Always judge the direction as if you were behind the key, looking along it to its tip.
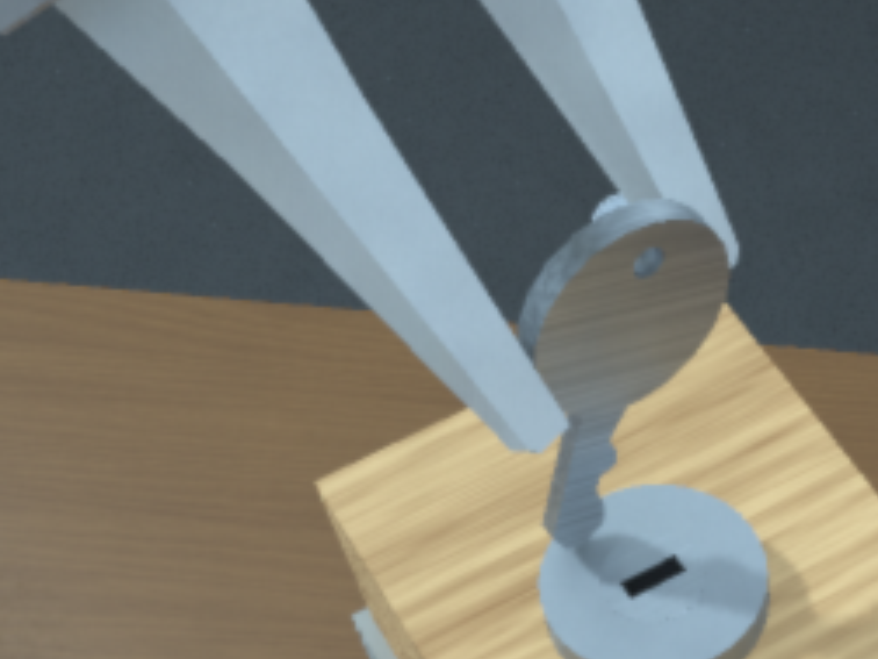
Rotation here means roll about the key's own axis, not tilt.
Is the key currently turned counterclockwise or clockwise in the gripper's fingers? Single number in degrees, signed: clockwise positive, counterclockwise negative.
16
